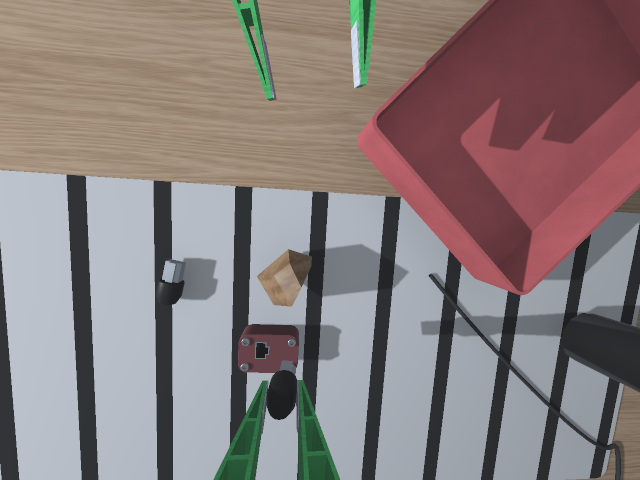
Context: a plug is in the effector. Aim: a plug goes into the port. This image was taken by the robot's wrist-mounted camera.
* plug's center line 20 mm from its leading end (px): [282, 390]

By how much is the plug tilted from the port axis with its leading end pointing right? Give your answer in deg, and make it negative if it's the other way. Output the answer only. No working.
4

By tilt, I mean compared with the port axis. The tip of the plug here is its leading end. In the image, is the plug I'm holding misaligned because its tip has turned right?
Yes
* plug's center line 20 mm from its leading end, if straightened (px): [284, 394]

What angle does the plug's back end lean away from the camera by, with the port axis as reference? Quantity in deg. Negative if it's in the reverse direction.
-6

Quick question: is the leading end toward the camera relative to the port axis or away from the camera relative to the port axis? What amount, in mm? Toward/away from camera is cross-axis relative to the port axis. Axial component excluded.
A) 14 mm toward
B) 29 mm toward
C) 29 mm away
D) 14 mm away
A
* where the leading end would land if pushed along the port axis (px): [289, 337]
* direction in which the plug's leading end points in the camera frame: [-0.03, 0.00, 1.00]
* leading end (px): [286, 370]
